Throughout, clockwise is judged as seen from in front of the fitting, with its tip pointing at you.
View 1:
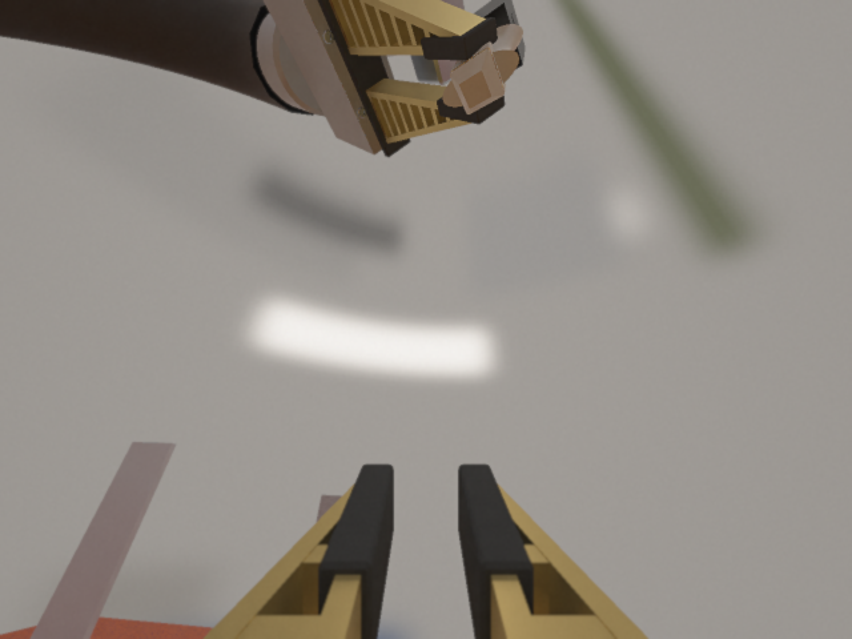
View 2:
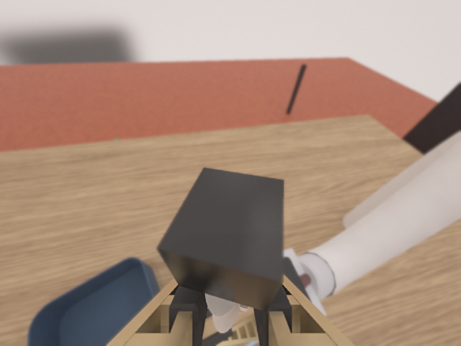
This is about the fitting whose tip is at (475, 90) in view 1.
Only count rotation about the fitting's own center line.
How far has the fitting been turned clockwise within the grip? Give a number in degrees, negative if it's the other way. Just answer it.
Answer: -14
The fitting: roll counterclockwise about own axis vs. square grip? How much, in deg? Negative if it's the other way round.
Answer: 14
